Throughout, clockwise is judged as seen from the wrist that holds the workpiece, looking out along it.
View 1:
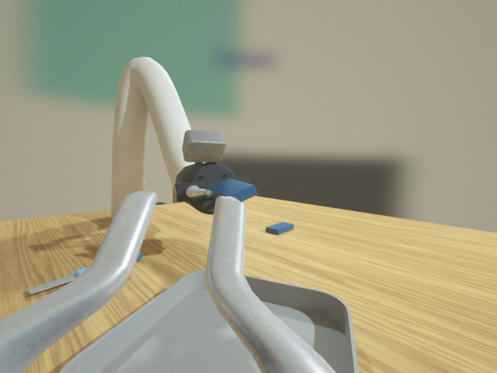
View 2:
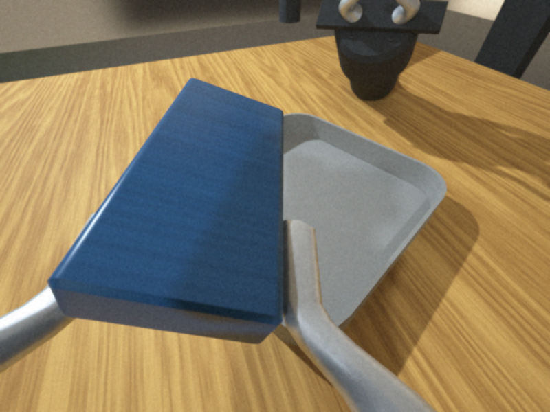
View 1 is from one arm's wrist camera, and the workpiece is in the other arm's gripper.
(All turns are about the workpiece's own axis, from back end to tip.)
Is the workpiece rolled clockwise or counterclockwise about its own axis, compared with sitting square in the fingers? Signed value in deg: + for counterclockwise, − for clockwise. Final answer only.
-16
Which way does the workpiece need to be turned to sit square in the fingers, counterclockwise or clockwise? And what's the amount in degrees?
counterclockwise, 16°
